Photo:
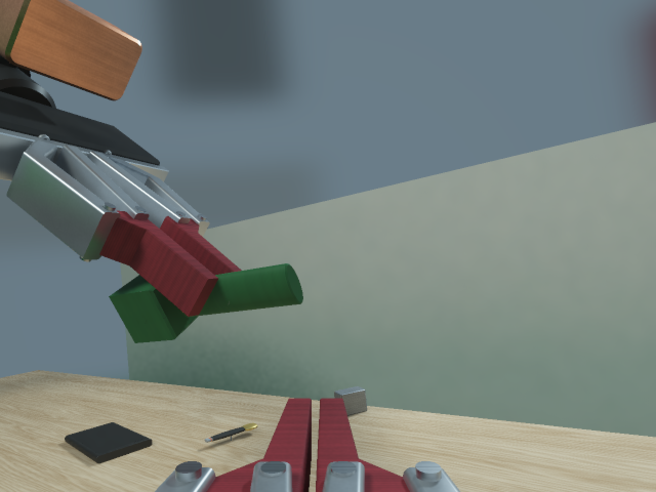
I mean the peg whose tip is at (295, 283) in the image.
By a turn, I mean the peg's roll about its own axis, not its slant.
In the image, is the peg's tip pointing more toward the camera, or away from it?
toward
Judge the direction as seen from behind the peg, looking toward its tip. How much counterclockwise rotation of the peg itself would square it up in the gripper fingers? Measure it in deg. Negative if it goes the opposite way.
27
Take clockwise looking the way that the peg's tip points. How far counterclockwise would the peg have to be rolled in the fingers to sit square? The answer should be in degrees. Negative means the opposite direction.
27
